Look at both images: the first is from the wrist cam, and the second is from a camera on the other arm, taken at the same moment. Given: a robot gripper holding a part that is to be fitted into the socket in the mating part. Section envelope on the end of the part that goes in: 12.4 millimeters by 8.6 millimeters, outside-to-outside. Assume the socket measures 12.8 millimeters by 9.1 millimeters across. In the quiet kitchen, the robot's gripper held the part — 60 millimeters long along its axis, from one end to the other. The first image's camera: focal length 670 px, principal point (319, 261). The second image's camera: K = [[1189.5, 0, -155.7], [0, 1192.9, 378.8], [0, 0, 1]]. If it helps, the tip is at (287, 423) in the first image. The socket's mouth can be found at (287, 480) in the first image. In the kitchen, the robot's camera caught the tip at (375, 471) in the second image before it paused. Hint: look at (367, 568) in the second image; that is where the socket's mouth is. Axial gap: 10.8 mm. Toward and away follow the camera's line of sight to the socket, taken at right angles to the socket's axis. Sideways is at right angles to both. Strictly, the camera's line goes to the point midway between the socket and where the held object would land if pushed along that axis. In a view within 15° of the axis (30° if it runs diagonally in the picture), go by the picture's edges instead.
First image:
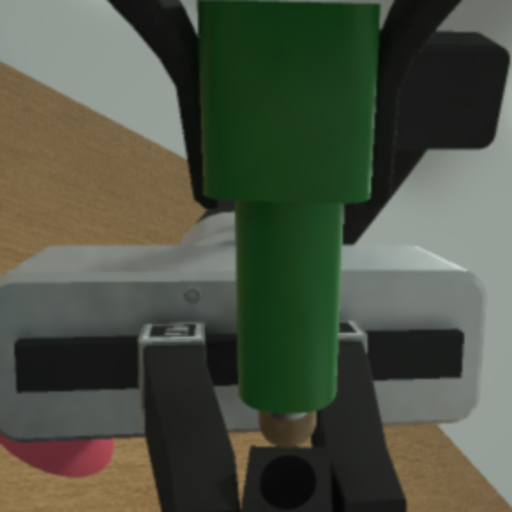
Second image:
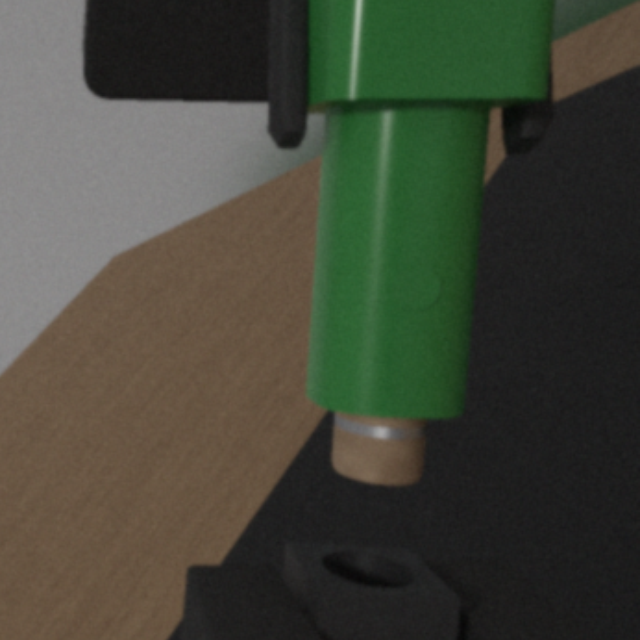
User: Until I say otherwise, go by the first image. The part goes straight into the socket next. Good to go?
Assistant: Yes. It's lined up and straight, so guide it straight in.
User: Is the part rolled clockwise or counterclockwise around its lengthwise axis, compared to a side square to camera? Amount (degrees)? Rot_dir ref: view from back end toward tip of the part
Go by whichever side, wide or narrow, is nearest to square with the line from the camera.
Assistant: clockwise, 2.1°
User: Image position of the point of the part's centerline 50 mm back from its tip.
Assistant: (291, 84)
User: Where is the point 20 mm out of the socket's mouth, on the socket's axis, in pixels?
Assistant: (289, 370)
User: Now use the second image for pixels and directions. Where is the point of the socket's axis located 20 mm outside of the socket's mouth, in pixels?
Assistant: (381, 387)
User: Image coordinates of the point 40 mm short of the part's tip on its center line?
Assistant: (405, 89)
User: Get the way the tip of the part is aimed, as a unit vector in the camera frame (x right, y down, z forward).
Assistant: [-0.01, 0.99, 0.16]
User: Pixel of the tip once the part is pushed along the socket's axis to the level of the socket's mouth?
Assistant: (368, 568)
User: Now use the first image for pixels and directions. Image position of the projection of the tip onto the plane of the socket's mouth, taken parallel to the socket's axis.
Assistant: (287, 481)
